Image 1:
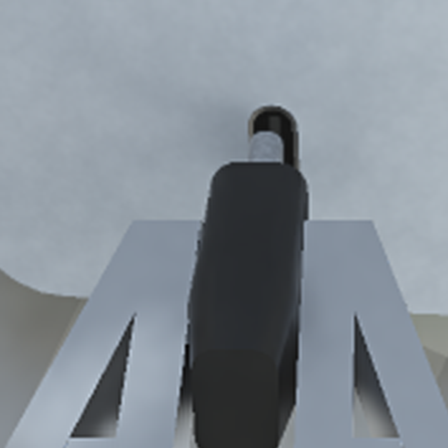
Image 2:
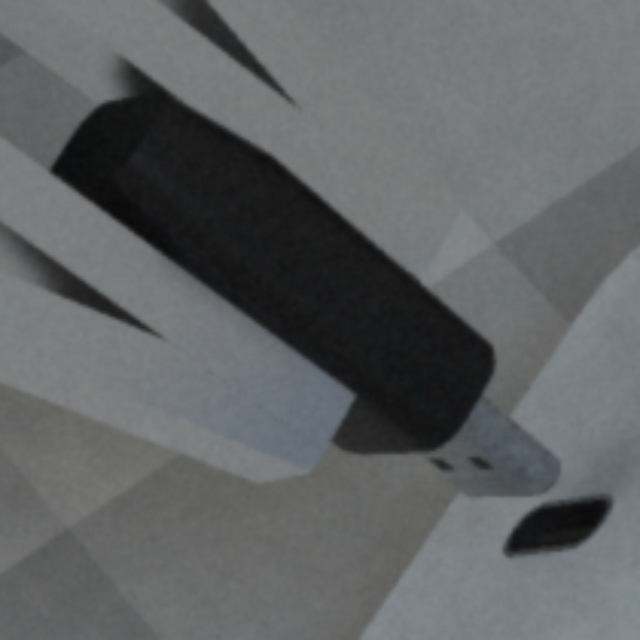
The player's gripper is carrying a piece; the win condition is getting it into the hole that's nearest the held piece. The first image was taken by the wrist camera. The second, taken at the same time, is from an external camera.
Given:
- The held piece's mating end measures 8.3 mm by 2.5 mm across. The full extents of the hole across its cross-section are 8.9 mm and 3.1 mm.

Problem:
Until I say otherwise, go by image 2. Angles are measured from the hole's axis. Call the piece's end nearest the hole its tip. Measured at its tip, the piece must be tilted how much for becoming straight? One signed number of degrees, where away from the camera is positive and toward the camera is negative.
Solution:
-6°

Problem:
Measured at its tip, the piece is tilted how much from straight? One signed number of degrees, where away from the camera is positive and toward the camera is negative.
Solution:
+6°

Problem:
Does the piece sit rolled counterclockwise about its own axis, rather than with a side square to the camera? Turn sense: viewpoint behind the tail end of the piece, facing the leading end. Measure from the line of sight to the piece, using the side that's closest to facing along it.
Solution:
yes

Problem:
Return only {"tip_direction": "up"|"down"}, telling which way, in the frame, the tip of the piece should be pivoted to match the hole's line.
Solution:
{"tip_direction": "down"}

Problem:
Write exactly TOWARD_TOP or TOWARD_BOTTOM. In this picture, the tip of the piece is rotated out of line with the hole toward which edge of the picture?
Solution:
TOWARD_TOP

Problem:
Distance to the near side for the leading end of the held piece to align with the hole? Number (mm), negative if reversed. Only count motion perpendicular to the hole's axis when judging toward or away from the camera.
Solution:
-0.6

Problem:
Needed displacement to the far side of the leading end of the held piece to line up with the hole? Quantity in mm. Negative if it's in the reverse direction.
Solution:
0.6
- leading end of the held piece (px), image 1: (267, 178)
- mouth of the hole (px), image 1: (274, 159)
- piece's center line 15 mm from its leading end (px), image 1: (252, 283)
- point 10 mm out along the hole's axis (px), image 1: (255, 232)
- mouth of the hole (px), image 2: (558, 526)
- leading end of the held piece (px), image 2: (515, 480)
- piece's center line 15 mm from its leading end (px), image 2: (314, 312)
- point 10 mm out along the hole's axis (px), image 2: (428, 406)
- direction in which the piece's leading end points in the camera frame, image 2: [0.62, 0.58, 0.53]
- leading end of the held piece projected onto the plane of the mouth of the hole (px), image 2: (564, 525)
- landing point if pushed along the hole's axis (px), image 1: (274, 151)
